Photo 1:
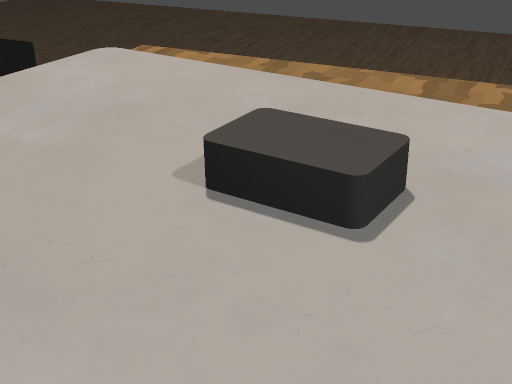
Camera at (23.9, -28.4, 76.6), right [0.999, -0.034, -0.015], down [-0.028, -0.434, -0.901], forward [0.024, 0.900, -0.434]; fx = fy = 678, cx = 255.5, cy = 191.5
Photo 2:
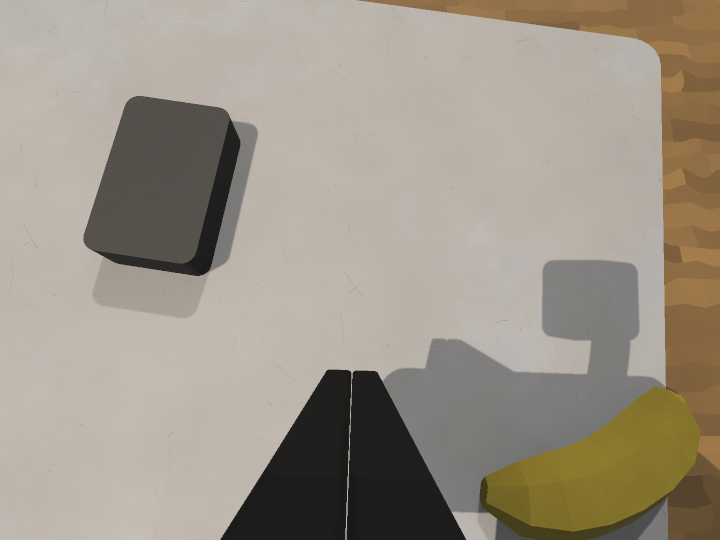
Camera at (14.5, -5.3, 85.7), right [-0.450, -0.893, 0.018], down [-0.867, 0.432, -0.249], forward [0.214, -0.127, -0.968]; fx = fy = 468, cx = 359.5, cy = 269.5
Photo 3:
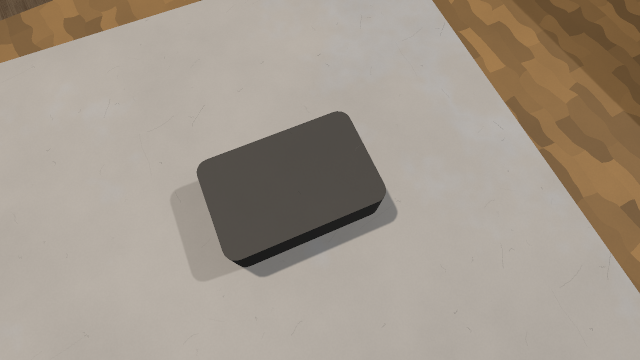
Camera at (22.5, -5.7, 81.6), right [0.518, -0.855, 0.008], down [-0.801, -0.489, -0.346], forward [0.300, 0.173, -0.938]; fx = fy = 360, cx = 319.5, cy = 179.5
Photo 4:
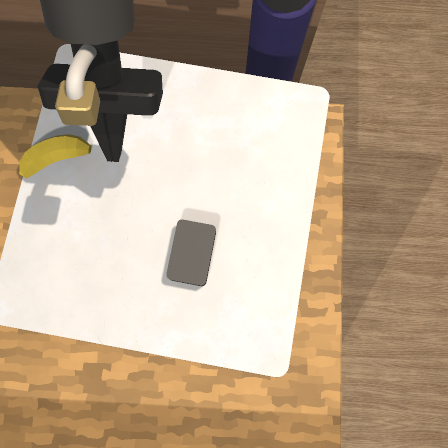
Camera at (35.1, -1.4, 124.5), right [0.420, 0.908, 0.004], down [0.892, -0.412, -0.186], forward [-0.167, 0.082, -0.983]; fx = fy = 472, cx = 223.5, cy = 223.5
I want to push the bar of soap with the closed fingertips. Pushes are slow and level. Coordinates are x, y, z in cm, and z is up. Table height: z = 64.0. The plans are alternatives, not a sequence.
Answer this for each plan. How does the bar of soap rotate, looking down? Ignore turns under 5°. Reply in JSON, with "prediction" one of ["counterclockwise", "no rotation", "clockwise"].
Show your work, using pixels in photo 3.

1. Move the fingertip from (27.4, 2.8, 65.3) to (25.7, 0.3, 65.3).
Center of mass: (292, 188)
Path: (224, 131) to (244, 183)
Looking along the push, its line passes 2.0 cm right of the center of mass.
Pushing on the right turns it counterclockwise.
Answer: {"prediction": "counterclockwise"}

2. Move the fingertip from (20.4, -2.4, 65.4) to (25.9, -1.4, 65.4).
Center of mass: (292, 188)
Path: (224, 314) to (277, 196)
Looking along the push, its line passes 0.4 cm left of the center of mass.
The fingertip meets that side 36° from head-on, so it slides along it, and the force ends up left of the center of mass.
That turns it clockwise.
Answer: {"prediction": "clockwise"}

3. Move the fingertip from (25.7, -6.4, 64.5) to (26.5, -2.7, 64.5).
Center of mass: (292, 188)
Path: (366, 259) to (308, 206)
The line of the push goes through the center of mass.
That leaves almost no lever to turn it.
Answer: {"prediction": "no rotation"}
